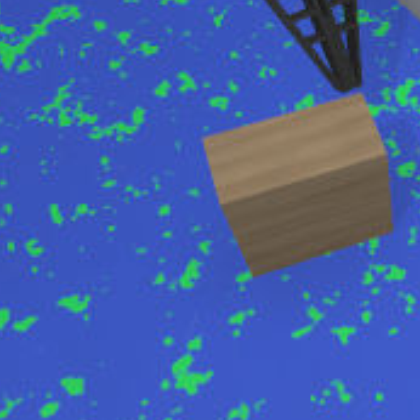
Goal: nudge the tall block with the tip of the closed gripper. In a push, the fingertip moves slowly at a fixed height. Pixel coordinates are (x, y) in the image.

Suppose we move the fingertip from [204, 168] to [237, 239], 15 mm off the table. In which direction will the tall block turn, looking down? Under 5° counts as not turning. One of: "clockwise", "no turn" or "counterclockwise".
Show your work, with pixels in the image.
In the image, it goes mostly down.
The center of mass is at [305, 188]. Projected to the push's height, it's at [310, 208].
The push's line passes left of the center of mass.
Pushing down, left of the center of mass, turns it counterclockwise.
Answer: counterclockwise
